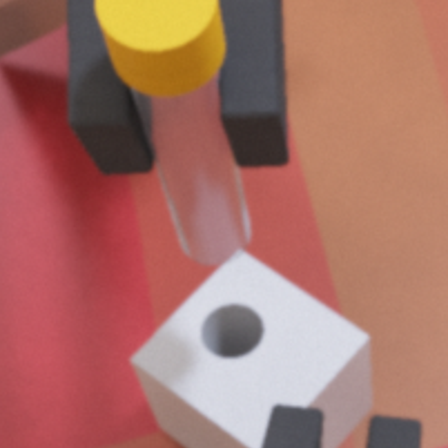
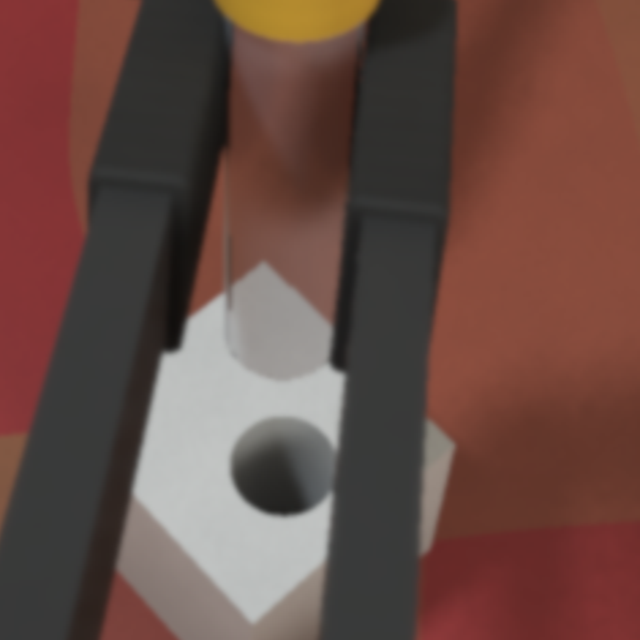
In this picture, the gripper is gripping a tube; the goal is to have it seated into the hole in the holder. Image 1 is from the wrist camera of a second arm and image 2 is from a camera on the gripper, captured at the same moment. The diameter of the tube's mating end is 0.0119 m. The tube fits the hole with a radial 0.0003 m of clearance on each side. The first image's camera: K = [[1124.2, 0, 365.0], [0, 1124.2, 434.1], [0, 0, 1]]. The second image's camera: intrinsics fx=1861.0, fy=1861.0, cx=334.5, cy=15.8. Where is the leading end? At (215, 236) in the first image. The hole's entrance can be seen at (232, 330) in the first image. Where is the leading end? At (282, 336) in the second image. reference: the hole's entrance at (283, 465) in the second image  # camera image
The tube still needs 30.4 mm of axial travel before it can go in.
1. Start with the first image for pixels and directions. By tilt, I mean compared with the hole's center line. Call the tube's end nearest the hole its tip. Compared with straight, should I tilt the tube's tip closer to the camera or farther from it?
Closer to the camera.
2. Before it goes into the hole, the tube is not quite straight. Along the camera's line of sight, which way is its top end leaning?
Toward the camera
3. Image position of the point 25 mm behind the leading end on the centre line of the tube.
(195, 154)
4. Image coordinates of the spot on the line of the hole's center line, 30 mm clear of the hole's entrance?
(208, 239)
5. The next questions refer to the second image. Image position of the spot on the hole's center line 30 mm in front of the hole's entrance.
(294, 337)
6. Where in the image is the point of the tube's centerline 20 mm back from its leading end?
(287, 209)
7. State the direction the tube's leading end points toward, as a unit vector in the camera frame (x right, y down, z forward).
[-0.04, 0.72, 0.69]
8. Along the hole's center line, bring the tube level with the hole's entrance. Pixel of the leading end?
(273, 466)
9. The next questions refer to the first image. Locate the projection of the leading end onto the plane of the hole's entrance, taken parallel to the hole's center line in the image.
(238, 329)
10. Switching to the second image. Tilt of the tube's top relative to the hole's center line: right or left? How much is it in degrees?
left, 1 degree
